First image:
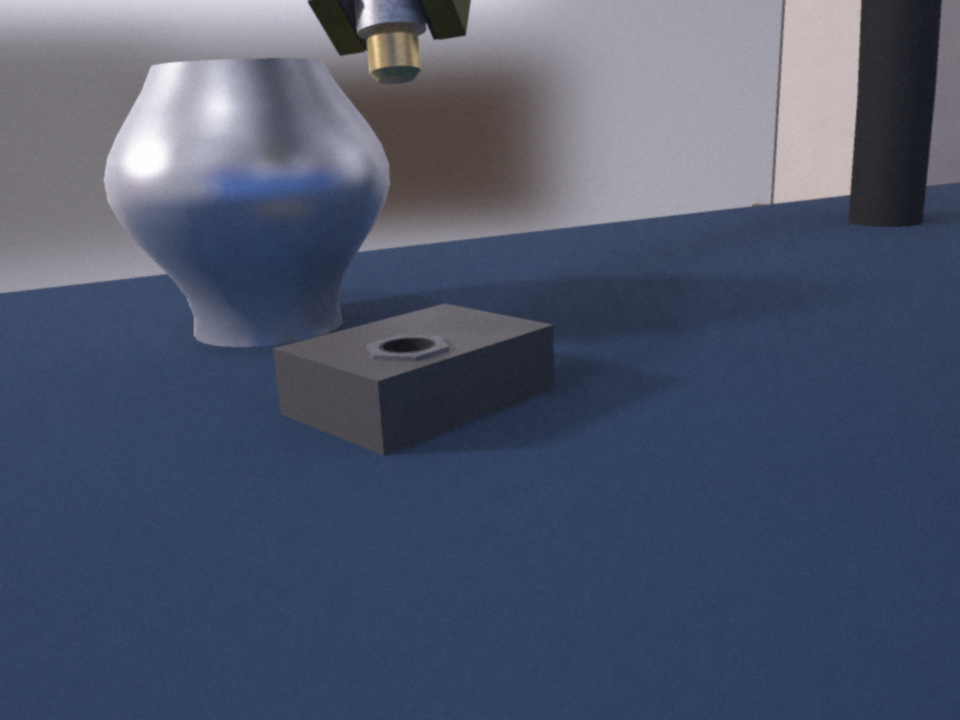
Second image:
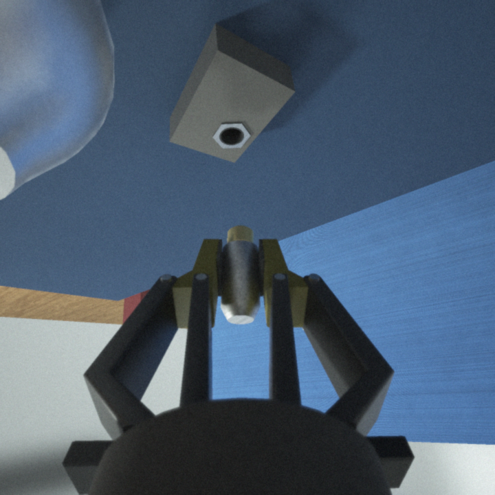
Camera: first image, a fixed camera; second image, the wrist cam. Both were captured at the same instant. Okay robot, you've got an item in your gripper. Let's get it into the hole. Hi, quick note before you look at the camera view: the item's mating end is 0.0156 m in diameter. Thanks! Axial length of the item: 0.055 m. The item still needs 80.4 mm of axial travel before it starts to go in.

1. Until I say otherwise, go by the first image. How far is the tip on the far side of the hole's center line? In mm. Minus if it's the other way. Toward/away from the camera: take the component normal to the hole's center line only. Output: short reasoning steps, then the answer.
The first image: tip at (396, 80), hole at (407, 345)
The second image: tip at (240, 230), hole at (231, 136)
Let g be the gap along the axis, d the offset away from the first image's camera, and s the offset to the right in the first image
s ≈ 2.3 mm
In the first image it looks 79.6 mm out along the axis: 0.96 g + 0.27 d = 79.6
In the second image it looks 53.2 mm out along the axis: 0.73 g - 0.65 d - 0.2 s = 53.2
Solving: g = 80.7 mm, d = 8.0 mm
Answer: +8.0
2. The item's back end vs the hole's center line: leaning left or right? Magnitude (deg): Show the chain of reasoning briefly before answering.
Tip at (396, 80)
20 mm back along its center line: (390, 10)
If it were straight, that would be at (391, 8)
The difference has a component of 1.6 px left
At about 3.39 px/mm, that's 1.6 / 3.39 = 0.5 mm
Its back end leans asin(0.5 / 20) = 1° that way, so its tip points right
Answer: 1 degree left
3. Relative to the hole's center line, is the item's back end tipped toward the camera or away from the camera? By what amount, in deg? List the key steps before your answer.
If it were straight, the item would be seen about 91° from end-on
It's seen about 102° from end-on
Its back end leans 102 - 91 = 11° away from the camera, so its tip points toward the camera
Answer: 11 degrees away
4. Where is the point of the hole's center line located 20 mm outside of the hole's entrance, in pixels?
(402, 283)
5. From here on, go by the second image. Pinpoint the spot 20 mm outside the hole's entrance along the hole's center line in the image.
(233, 158)
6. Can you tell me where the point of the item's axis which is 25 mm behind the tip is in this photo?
(240, 266)
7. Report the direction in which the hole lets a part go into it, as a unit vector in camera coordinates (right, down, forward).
[-0.09, -0.92, 0.38]
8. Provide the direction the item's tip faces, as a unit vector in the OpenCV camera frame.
[-0.01, -0.84, 0.53]
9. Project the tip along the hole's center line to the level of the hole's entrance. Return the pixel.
(230, 128)
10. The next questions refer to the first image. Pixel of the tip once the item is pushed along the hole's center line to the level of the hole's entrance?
(413, 338)
